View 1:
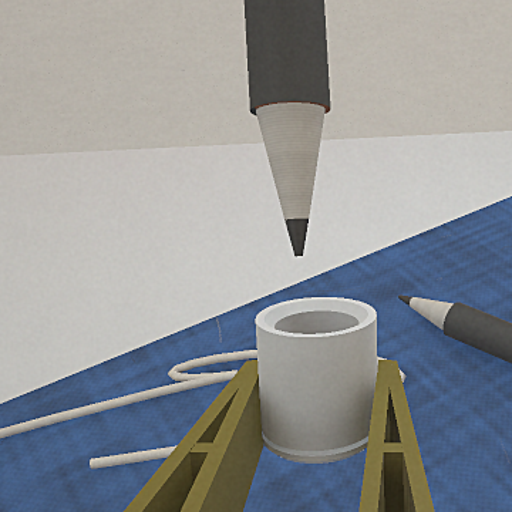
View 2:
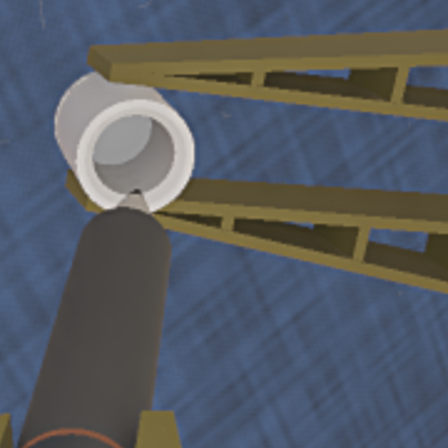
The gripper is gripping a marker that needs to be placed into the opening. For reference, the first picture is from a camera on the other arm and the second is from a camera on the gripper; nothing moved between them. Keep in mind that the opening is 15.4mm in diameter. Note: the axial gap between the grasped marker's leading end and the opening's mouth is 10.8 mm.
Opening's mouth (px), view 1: (316, 315)
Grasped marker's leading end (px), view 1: (298, 256)
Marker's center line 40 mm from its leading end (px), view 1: (286, 39)
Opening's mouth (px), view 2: (136, 158)
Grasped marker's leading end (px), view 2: (137, 192)
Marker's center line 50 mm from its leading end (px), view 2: (111, 313)
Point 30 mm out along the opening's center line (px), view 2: (177, 213)
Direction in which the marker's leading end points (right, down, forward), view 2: [0.02, -0.35, 0.94]
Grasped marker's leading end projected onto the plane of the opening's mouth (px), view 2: (123, 173)
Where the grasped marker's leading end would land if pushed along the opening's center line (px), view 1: (301, 312)
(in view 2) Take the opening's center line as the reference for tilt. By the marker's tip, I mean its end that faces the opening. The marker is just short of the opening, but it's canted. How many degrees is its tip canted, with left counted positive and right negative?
-17°
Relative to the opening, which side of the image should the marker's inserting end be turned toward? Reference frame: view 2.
Left
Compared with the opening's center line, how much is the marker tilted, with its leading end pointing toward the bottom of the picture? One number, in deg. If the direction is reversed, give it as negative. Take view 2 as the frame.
0
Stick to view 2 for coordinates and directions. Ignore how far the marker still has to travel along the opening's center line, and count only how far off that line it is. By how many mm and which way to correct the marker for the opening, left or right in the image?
2.3 mm right
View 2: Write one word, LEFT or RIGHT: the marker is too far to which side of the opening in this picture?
LEFT
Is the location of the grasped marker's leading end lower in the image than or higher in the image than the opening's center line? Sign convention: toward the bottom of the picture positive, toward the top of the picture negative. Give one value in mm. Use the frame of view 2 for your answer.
+2.7
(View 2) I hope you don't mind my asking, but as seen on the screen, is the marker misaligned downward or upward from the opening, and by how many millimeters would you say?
Downward, 2.7 mm
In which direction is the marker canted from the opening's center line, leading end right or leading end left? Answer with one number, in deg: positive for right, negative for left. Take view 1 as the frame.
+1
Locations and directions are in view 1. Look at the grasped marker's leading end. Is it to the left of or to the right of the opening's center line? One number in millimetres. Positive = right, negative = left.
-2.8
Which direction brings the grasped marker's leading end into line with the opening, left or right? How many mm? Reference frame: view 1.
Right, 2.8 mm
